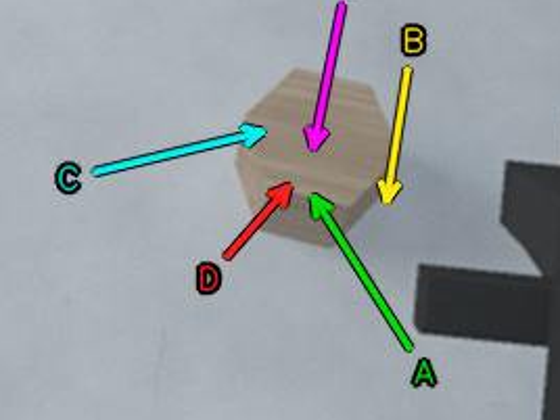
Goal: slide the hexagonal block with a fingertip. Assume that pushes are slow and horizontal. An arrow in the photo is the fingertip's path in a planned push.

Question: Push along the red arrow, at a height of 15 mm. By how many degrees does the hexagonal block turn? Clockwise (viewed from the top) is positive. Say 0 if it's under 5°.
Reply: 0
